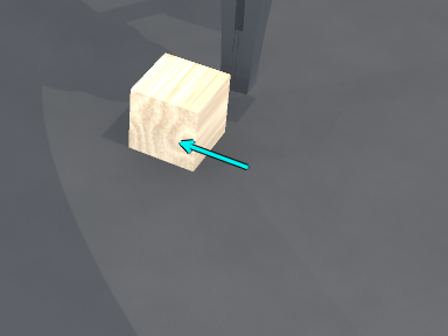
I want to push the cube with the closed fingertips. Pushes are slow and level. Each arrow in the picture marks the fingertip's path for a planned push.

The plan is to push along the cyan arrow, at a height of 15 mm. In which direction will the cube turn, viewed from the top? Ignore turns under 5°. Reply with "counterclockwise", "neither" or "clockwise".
clockwise
